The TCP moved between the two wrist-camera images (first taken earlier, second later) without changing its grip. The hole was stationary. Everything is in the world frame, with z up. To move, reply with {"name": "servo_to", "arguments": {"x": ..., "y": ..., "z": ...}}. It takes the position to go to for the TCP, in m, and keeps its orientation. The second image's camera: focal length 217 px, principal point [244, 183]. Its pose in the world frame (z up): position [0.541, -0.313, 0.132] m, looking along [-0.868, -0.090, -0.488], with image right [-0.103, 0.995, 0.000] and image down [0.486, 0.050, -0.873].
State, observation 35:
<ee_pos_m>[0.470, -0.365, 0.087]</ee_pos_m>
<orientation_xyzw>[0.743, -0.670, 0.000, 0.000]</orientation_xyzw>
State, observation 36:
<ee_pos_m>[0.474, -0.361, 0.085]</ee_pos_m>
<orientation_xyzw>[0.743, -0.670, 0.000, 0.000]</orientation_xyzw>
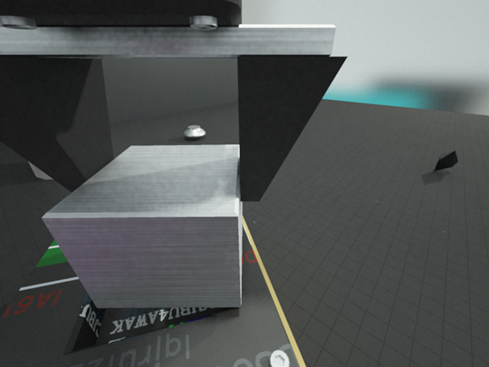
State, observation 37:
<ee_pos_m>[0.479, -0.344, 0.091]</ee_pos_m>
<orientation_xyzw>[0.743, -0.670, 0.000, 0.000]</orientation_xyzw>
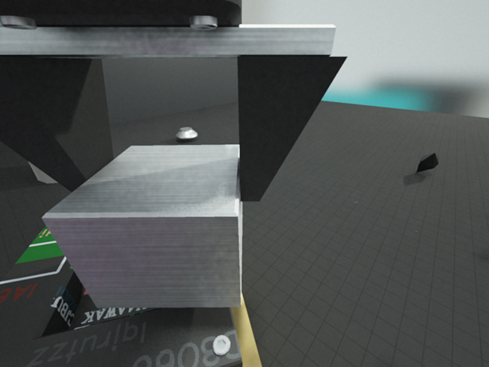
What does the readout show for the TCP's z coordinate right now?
0.091

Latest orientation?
[0.743, -0.670, 0.000, 0.000]
